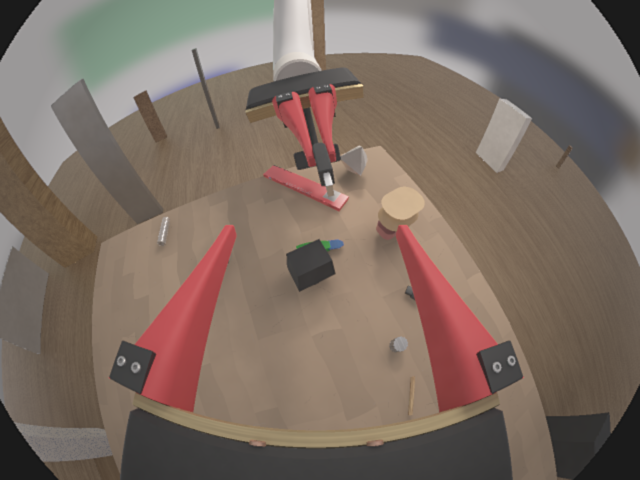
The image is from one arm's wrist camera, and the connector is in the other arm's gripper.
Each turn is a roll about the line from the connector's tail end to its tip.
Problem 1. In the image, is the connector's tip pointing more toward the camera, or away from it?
Toward
